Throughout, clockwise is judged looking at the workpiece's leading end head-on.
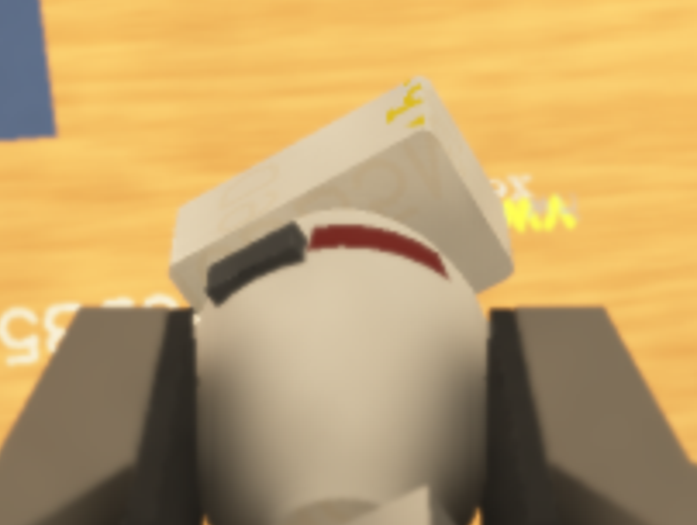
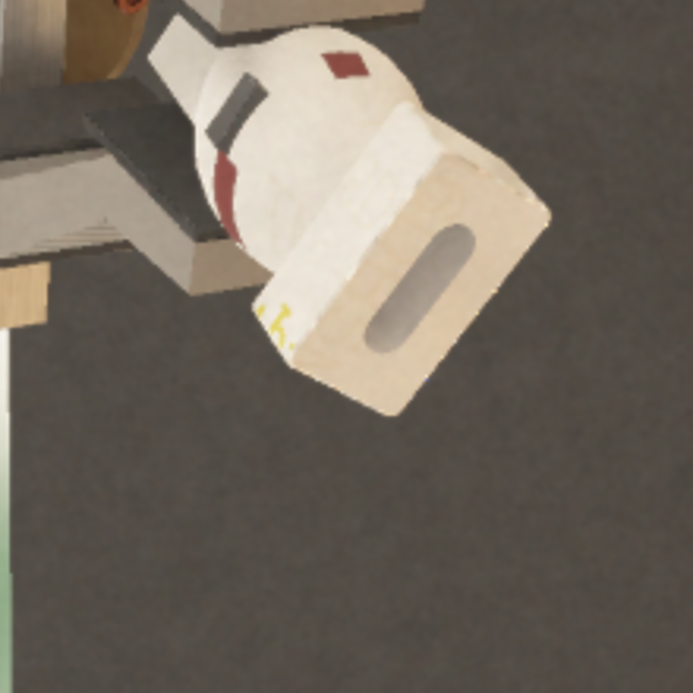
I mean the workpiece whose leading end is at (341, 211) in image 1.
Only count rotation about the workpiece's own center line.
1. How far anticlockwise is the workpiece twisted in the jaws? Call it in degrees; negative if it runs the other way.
-31
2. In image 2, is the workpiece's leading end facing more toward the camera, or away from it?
Toward
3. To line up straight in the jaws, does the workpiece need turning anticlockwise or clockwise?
Anticlockwise
